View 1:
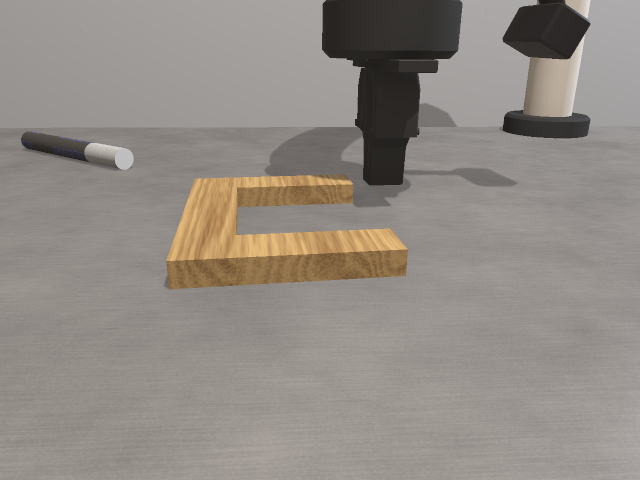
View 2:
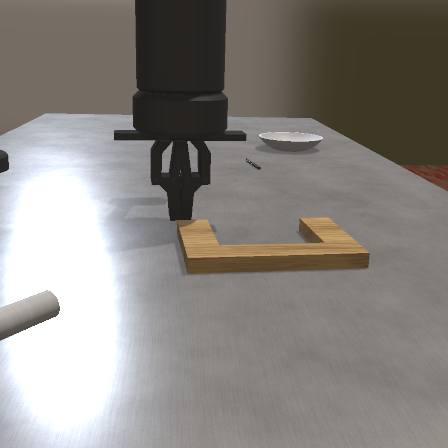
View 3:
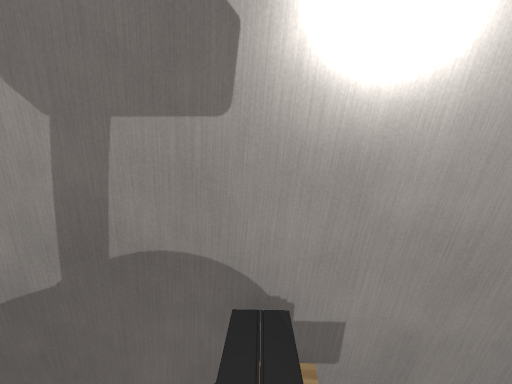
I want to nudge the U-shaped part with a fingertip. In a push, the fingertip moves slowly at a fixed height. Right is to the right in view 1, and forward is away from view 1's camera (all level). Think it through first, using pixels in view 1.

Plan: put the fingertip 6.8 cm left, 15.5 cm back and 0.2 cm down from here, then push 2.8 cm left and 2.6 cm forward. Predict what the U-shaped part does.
Center of mass: [259, 218]
Path: [241, 291] to [181, 262]
Looking along the push, its line passes 5.8 cm left of the center of mass.
Pushing on the left turns it clockwise.
Answer: It slides, and turns clockwise by about 10° (seen from above).
